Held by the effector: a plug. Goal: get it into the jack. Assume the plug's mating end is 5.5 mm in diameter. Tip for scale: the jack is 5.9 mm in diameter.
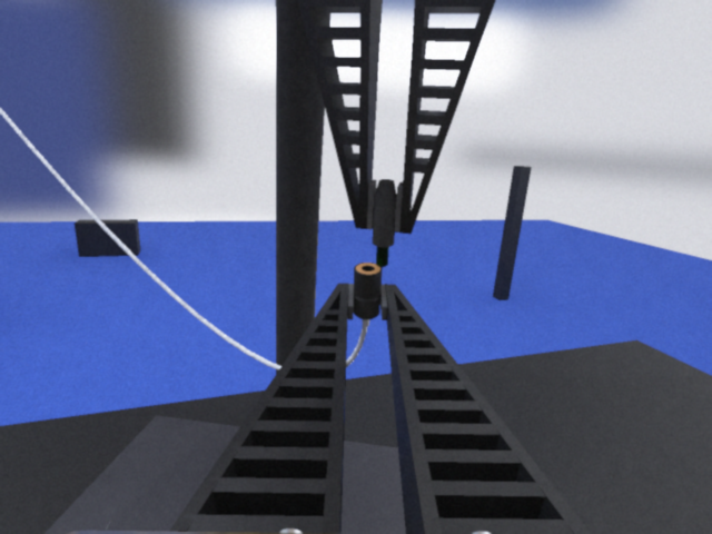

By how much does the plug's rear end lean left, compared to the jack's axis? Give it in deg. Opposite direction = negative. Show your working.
Tip at x=381, y=265
30 mm back along its center line: x=385, y=200
If it were straight, that would be at x=385, y=200
The difference has a component of 0.0 px left
At about 2.43 px/mm, that's 0.0 / 2.43 = 0.0 mm
Its rear end leans asin(0.0 / 30) = 0° that way
=> 0
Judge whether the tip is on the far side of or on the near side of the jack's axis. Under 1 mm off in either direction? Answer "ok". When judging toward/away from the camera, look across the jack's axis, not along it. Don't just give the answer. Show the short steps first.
Tip at x=381, y=265, jack at x=368, y=268
Gap along the axis ≈ 0.2 mm
Pushed straight in, it lands at x=381, y=265
Its miss has a component of 3.4 px to the far side
Scale that way ≈ 1.02 px/mm
Offset = 3.4 / 1.02 = 3.3 mm
=> Far side
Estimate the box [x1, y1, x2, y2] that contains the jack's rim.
[361, 265, 374, 271]
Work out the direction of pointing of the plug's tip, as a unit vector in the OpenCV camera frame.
[-0.02, 0.89, 0.45]
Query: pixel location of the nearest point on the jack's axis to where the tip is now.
x=368, y=268
